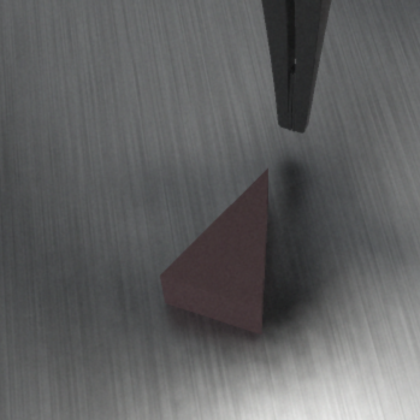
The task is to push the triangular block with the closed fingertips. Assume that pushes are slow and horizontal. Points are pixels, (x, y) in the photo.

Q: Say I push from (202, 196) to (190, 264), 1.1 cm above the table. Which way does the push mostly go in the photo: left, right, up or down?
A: down

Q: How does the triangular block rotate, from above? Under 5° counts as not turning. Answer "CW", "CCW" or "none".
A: CCW
